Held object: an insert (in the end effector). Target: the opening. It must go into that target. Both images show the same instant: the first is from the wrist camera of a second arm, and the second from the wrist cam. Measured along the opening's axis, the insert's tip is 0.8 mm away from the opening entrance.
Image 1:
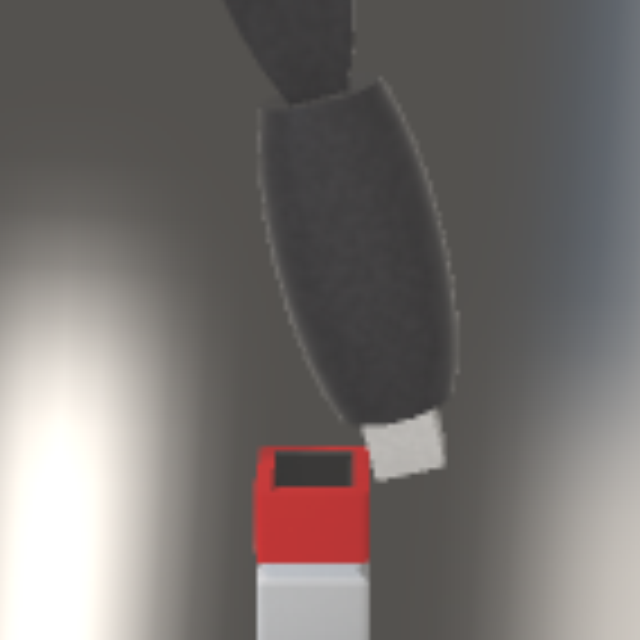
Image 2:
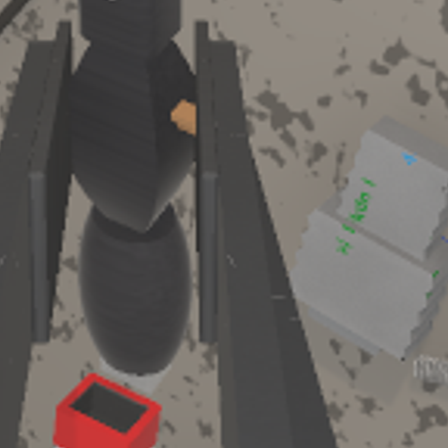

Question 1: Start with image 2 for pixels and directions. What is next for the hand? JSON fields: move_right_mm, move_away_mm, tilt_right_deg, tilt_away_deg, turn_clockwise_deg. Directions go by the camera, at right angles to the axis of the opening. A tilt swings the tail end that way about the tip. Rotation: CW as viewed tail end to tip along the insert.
{"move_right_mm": -3.2, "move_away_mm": -7.7, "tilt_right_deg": 6, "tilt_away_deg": 12, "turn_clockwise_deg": -1}
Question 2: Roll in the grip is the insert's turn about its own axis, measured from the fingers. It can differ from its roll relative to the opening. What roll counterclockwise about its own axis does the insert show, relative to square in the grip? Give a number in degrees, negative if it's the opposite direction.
-30.9
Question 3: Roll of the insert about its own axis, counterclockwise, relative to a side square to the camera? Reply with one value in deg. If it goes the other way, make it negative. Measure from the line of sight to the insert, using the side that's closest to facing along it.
-32.8
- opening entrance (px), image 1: [313, 469]
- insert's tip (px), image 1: [410, 457]
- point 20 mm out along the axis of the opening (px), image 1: [310, 239]
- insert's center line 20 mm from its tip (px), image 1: [355, 234]
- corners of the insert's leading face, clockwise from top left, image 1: [378, 449], [442, 435], [443, 466], [378, 481]
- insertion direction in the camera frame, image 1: [0.00, 0.93, 0.36]
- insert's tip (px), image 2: [136, 369]
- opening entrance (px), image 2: [109, 407]
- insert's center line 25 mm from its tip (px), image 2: [134, 250]
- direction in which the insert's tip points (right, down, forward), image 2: [-0.01, 0.80, 0.59]
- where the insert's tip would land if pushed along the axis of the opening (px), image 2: [136, 373]
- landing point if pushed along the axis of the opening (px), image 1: [410, 467]
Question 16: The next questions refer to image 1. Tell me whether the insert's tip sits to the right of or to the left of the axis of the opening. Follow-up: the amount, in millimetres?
8 mm right
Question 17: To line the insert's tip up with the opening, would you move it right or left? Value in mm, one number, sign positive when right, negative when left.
-8
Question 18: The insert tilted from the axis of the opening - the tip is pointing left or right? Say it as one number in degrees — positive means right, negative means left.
13.4
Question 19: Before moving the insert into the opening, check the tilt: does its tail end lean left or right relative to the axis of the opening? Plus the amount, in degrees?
13.4° left
